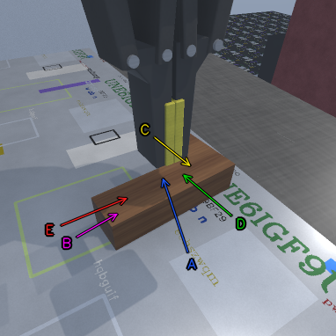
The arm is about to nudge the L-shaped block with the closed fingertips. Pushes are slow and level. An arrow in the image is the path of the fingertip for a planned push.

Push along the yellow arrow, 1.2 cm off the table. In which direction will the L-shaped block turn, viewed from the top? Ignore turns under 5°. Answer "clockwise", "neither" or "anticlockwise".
clockwise
